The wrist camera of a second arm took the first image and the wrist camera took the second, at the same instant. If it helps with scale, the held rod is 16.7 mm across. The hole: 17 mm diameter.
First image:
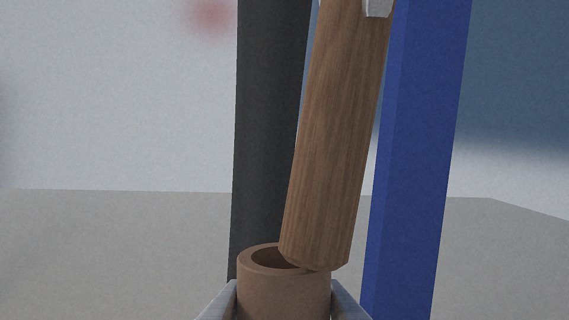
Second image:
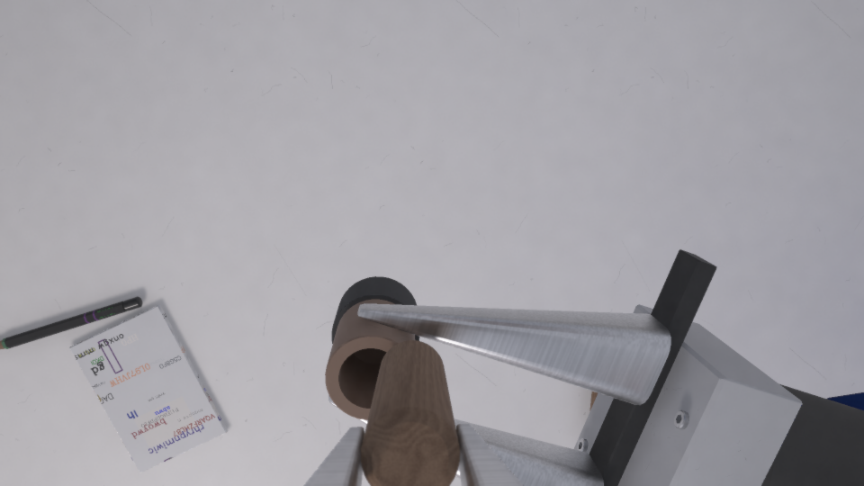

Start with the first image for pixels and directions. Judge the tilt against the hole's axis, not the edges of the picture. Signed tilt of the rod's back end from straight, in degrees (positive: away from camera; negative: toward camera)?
+5°
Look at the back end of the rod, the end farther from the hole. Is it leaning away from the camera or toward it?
Away
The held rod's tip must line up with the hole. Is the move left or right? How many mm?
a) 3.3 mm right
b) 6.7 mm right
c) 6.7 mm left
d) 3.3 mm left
c
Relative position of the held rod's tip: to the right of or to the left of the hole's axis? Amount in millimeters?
6.7 mm right
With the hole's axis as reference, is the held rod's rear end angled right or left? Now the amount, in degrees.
9° right
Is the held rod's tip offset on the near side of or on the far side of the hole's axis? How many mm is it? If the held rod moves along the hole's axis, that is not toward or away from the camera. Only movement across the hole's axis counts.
9.0 mm to the near side
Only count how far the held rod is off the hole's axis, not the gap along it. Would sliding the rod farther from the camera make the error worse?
No
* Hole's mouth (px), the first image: (284, 256)
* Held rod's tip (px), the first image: (311, 262)
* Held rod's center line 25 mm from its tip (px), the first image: (330, 157)
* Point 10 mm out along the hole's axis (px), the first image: (284, 218)
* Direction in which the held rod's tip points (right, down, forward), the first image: [-0.17, 0.98, 0.07]
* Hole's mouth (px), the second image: (370, 378)
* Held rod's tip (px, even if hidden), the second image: (412, 370)
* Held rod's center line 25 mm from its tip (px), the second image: (411, 394)
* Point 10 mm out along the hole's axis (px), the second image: (369, 394)
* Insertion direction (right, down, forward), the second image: [-0.04, -0.21, 0.98]
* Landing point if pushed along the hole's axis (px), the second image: (412, 367)
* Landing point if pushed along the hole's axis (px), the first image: (311, 270)
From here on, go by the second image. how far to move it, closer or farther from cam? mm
farther, 3.5 mm
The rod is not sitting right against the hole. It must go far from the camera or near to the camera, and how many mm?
Far from the camera, by 3.5 mm.
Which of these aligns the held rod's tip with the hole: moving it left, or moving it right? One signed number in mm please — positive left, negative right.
10.7
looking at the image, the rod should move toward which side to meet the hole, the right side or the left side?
the left side
